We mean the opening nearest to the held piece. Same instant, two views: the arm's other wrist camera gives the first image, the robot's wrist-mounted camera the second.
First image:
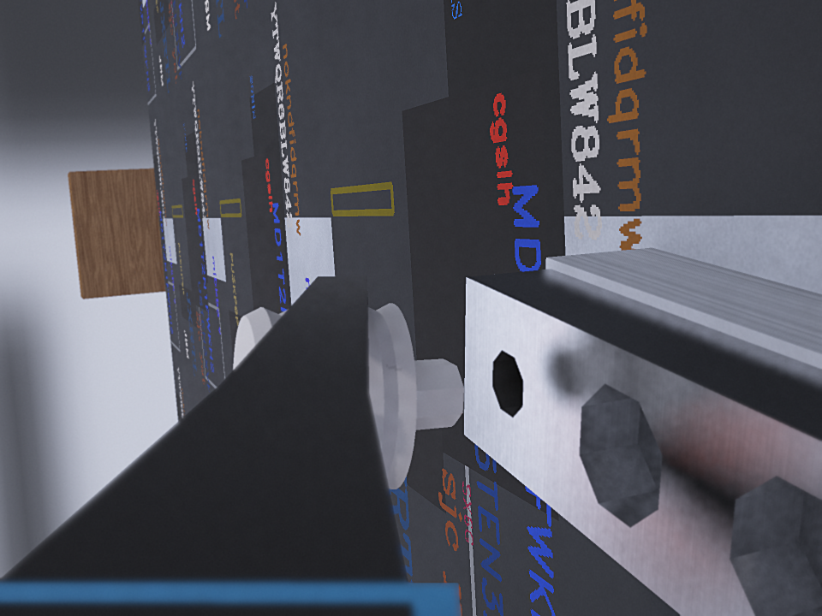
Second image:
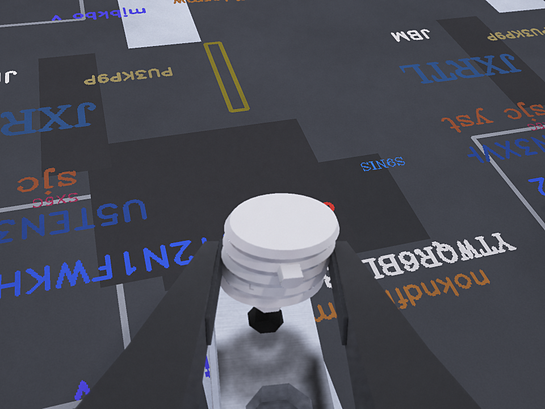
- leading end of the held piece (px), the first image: (450, 392)
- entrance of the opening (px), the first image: (507, 383)
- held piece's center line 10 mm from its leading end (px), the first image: (392, 396)
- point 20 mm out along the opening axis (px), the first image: (394, 400)
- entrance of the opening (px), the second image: (265, 317)
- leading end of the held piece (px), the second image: (267, 297)
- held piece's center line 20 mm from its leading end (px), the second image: (277, 253)
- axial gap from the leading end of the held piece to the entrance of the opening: 10.4 mm
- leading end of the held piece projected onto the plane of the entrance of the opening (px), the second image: (265, 317)
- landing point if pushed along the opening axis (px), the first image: (507, 383)
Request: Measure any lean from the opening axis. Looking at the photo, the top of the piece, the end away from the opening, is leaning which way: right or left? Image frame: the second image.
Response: right
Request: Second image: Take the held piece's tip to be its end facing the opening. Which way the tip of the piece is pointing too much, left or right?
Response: It points too much to the left.
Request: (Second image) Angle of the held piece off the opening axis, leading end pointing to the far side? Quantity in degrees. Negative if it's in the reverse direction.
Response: -1
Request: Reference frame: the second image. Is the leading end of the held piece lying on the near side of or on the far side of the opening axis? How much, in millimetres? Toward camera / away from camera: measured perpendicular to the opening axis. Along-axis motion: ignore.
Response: 0.0 mm
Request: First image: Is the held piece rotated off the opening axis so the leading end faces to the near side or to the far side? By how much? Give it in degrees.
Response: far side, 1°
